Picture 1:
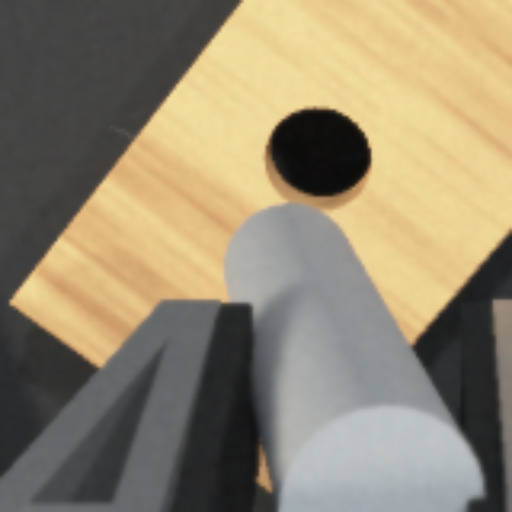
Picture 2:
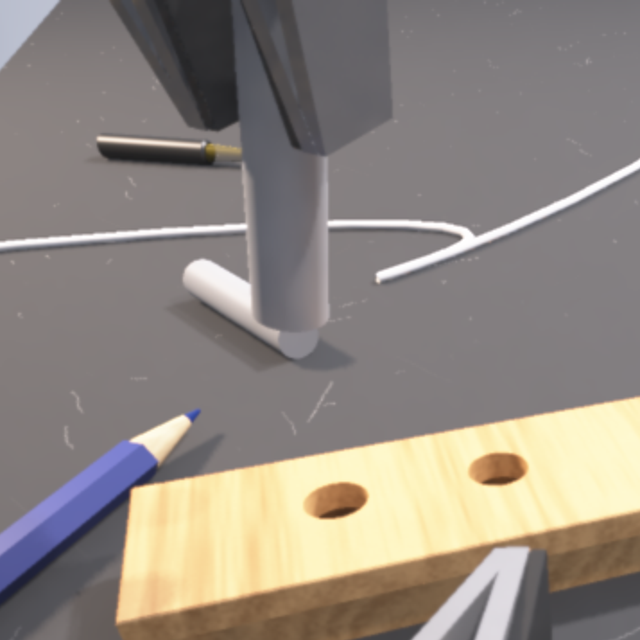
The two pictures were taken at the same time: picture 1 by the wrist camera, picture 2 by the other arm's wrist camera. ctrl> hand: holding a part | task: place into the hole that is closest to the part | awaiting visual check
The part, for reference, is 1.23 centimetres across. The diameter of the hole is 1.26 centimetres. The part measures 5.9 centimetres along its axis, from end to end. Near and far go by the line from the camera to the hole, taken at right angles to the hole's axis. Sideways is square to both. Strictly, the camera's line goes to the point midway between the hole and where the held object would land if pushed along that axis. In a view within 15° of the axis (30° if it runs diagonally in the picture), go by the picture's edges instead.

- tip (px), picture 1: (288,267)
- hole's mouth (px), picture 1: (318,159)
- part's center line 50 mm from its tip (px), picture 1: (361,452)
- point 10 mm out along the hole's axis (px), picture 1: (312,183)
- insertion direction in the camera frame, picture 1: [0.00, -0.31, 0.95]
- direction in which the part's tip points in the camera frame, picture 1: [-0.18, -0.22, 0.96]
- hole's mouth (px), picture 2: (336,500)
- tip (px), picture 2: (290,314)
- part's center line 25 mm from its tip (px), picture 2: (285,168)
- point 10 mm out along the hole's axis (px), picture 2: (325,457)
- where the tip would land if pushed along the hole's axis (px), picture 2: (335,500)
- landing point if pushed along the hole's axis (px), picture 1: (318,159)
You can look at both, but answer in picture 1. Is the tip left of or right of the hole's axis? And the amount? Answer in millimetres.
0.0 mm
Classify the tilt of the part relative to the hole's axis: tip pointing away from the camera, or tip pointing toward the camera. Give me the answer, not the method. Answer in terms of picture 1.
away
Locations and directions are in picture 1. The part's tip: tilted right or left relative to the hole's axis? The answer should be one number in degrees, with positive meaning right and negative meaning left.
-9
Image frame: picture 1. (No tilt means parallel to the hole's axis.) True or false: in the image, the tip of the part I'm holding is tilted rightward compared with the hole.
False
